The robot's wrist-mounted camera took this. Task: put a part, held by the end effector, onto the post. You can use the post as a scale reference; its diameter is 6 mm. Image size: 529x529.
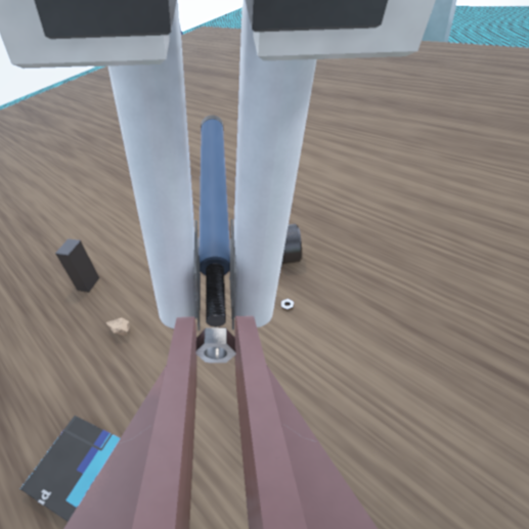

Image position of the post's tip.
[215, 321]
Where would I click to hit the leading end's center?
[216, 337]
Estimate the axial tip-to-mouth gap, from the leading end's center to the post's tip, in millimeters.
4.1 mm
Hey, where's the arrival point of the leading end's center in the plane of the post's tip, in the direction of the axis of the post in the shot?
[215, 324]
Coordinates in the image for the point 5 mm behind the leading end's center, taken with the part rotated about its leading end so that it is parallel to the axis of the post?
[216, 353]
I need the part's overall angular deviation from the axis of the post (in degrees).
3°
